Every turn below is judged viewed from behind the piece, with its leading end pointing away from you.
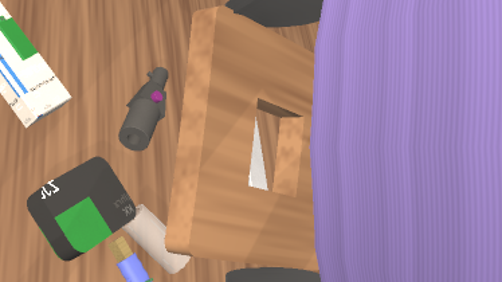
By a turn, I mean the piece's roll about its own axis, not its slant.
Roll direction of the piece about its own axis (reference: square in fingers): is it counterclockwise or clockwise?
Clockwise
